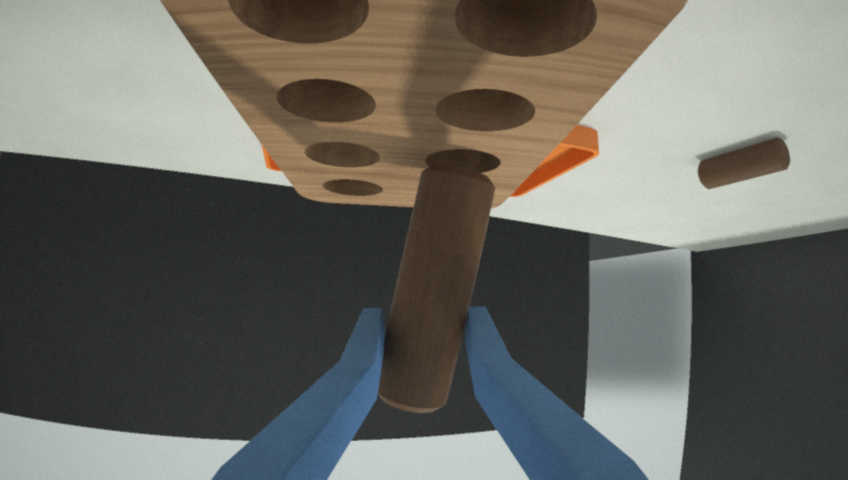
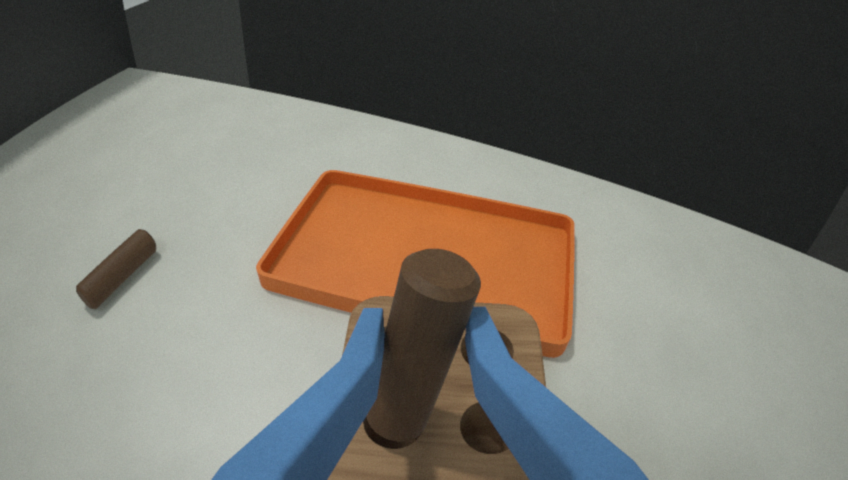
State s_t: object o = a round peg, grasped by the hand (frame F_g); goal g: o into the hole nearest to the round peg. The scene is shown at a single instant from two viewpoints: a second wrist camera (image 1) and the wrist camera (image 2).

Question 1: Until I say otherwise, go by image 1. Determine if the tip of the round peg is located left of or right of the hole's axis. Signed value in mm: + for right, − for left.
-0.6
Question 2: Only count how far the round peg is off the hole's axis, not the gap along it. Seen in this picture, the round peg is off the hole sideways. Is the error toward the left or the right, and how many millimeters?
Toward the left, 0.6 mm
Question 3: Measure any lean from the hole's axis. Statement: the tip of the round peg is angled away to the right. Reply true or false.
true
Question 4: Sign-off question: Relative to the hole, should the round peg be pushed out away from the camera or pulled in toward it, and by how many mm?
Out away from the camera, 0.7 mm
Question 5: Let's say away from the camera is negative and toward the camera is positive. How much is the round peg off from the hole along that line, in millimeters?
+0.7 mm
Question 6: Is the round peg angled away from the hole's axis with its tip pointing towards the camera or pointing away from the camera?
towards
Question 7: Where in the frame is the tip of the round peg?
[460, 172]
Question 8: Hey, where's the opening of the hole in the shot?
[462, 162]
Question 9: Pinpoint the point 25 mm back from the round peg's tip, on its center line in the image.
[437, 273]
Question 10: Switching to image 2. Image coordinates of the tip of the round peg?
[395, 419]
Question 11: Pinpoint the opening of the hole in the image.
[393, 421]
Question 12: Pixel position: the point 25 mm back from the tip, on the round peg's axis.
[412, 366]
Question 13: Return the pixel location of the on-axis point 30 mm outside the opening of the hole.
[393, 370]
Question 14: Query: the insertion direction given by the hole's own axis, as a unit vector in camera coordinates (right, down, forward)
[-0.05, 0.74, 0.67]
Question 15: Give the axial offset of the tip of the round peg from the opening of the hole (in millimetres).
2.7
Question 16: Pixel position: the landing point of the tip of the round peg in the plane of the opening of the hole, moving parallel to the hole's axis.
[395, 423]
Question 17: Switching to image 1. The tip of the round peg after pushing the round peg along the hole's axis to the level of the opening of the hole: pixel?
[460, 161]
